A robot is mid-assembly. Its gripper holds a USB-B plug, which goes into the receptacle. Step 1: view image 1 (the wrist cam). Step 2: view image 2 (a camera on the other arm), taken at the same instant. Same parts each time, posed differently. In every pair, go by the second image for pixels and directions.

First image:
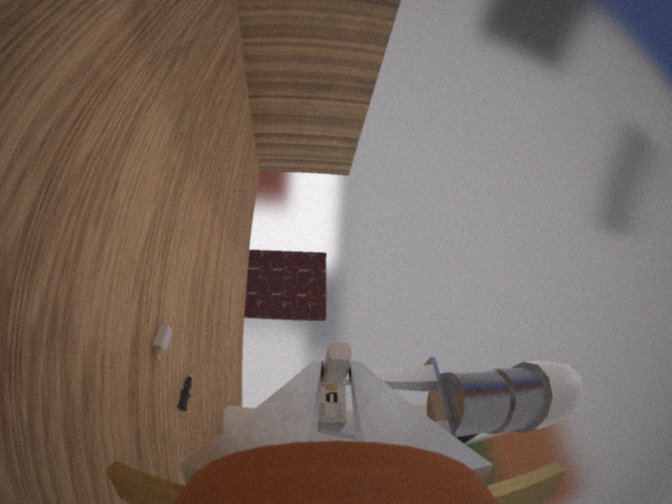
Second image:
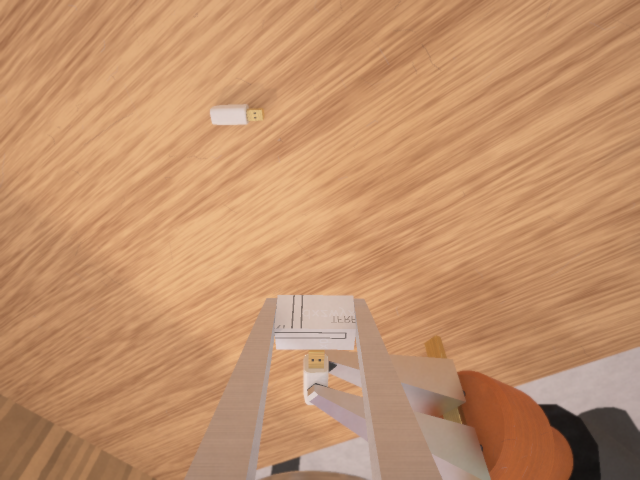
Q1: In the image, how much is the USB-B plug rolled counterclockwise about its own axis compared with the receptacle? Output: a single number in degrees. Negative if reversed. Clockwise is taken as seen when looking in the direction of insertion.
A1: -1

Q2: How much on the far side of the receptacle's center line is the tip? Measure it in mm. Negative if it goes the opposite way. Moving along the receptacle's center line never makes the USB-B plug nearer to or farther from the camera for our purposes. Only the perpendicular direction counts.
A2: 0.3

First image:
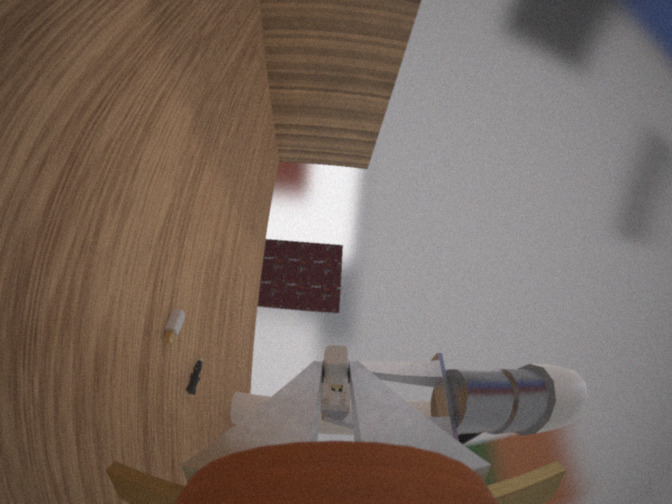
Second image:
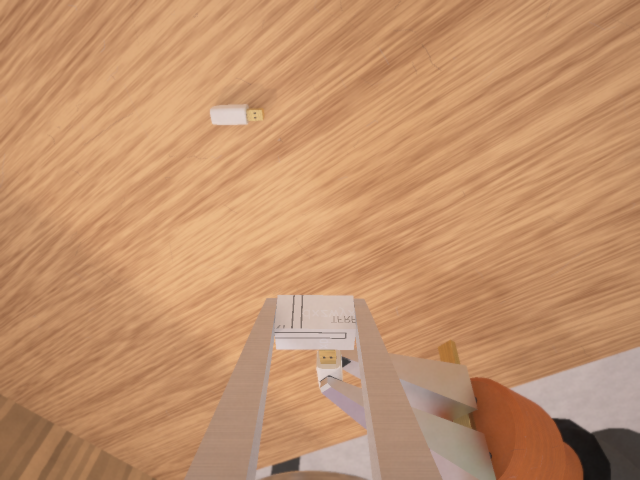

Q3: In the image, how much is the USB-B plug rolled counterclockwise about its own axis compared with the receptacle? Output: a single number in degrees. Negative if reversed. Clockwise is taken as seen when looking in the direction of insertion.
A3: 3

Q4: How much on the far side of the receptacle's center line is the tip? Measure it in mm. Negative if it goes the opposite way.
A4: 0.9

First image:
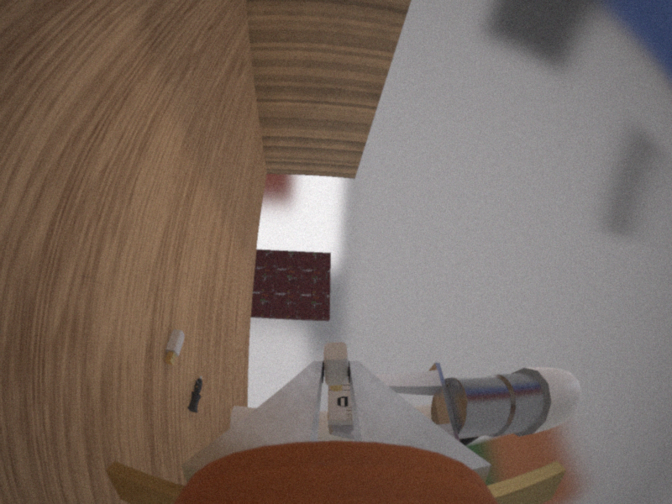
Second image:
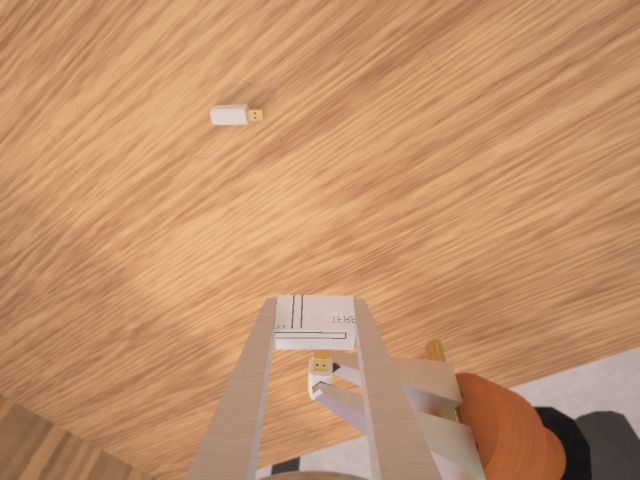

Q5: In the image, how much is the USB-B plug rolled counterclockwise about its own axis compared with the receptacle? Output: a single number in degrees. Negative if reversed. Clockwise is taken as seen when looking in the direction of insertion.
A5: 4

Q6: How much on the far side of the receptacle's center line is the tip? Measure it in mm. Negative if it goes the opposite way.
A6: 4.7
